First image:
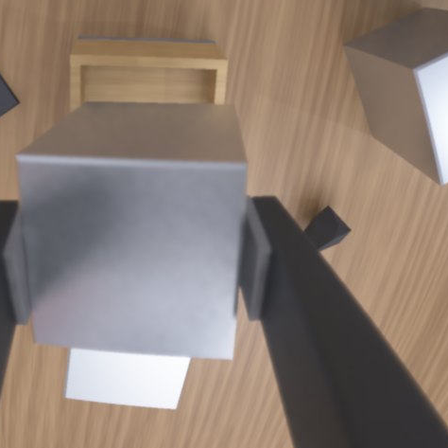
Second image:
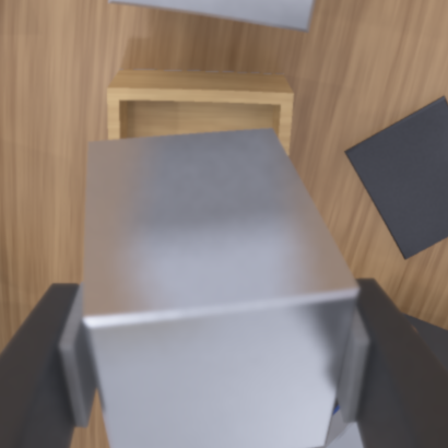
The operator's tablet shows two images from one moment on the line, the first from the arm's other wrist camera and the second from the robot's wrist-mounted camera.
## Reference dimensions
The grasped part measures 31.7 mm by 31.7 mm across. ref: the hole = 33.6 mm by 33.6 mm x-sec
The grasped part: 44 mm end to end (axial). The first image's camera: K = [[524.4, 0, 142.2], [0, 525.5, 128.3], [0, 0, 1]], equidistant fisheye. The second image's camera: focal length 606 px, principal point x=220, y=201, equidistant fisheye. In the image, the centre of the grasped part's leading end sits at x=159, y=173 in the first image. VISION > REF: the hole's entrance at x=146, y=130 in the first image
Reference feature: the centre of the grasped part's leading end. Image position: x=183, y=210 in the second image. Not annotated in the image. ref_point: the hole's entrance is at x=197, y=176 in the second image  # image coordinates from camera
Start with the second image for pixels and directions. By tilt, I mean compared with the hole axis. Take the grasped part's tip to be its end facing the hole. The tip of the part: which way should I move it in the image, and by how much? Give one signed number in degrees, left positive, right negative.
-9°

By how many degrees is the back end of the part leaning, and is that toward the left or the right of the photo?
9°, toward the right.
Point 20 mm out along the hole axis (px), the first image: x=148, y=164
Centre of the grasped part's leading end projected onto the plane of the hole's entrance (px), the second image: x=187, y=169

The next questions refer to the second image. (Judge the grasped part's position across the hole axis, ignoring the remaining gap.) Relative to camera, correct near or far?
Far

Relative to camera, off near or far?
Near
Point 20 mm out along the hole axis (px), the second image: x=196, y=217
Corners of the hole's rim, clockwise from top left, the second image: x=119, y=99, x=281, y=104, x=269, y=247, x=122, y=243
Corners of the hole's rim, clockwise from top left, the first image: x=80, y=64, x=217, y=69, x=206, y=190, x=80, y=187
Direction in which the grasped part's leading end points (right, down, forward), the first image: [0.13, -0.22, 0.97]
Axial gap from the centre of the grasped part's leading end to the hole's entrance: 21 mm
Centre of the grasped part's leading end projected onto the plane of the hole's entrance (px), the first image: x=155, y=137
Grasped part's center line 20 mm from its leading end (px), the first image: x=148, y=206
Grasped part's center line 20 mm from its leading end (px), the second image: x=198, y=279

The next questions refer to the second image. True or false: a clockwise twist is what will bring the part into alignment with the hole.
True

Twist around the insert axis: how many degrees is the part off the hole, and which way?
3°, counterclockwise

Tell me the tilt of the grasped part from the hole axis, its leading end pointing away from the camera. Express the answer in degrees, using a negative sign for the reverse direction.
-8
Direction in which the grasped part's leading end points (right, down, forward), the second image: [-0.17, -0.53, 0.83]
